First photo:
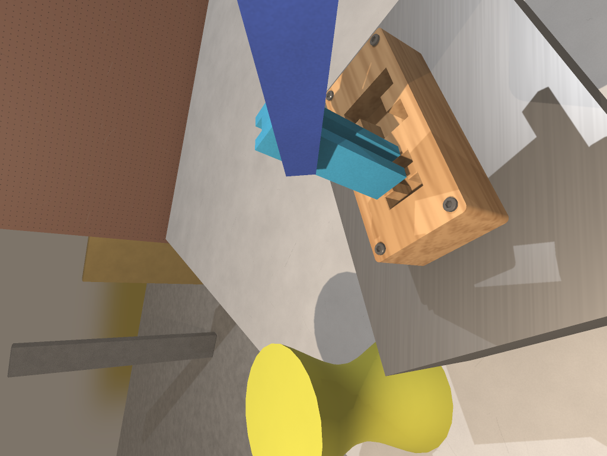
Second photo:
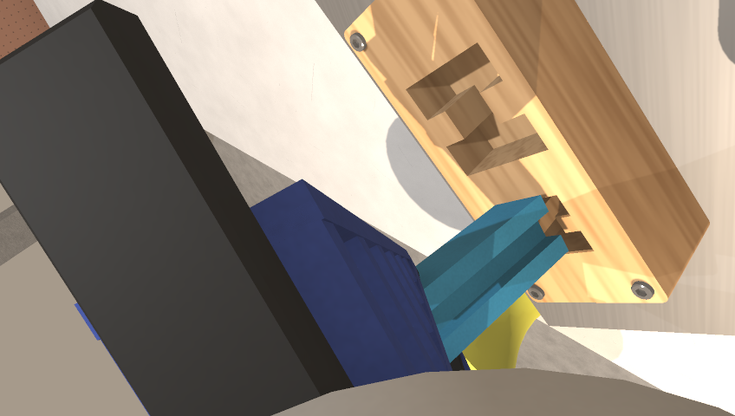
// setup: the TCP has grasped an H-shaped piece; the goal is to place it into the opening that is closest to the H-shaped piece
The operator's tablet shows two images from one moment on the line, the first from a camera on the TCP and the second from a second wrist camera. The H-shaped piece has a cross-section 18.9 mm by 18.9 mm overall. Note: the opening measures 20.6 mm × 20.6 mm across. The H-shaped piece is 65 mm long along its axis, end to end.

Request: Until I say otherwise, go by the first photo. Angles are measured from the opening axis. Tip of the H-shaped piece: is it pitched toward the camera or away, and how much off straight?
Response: Toward, 6.5°
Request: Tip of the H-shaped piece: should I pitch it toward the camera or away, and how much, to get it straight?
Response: Away, 6.5°
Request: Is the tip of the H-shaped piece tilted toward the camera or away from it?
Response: toward
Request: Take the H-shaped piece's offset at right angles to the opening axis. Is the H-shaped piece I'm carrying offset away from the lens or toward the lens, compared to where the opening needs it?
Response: It's offset away from the lens.
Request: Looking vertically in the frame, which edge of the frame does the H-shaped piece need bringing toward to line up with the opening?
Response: The bottom edge
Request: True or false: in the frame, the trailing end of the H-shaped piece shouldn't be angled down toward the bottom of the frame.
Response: False
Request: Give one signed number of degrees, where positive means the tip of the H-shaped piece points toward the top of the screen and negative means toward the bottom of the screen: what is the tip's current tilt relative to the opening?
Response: -6.4
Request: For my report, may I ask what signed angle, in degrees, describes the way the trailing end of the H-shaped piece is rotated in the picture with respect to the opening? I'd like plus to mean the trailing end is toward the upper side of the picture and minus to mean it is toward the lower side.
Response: +6.4°
